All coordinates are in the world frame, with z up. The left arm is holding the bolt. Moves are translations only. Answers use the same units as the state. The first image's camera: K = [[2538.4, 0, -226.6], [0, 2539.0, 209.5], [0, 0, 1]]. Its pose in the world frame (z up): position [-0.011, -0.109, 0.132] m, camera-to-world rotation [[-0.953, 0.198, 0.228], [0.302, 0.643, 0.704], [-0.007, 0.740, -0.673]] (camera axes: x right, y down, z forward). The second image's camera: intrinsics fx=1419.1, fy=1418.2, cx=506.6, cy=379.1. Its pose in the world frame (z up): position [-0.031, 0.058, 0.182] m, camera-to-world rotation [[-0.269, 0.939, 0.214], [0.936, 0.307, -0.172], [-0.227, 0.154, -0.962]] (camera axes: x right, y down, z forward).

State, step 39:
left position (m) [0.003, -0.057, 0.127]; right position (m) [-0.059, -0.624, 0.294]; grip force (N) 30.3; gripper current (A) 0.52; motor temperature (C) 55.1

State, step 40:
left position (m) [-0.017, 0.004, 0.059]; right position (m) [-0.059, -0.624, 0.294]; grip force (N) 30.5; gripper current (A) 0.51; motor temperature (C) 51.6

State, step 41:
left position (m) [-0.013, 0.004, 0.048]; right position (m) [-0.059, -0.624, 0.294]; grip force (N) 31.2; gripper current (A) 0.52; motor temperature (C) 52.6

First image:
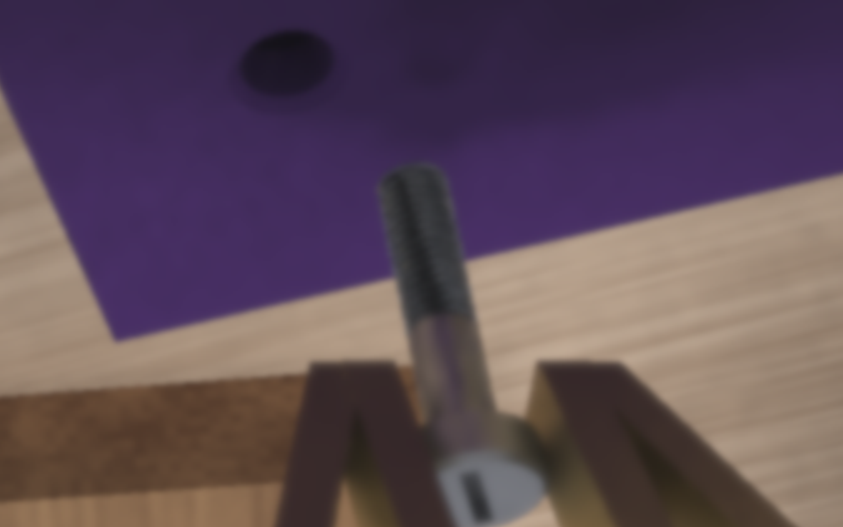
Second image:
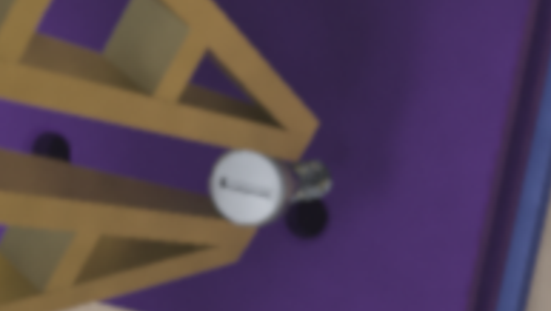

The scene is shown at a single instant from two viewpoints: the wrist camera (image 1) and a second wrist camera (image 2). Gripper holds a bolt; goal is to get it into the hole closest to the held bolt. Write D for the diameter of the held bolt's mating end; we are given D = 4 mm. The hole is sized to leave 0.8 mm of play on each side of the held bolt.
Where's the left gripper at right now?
[-0.013, 0.004, 0.048]
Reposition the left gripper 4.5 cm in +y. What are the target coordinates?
[-0.013, 0.049, 0.048]
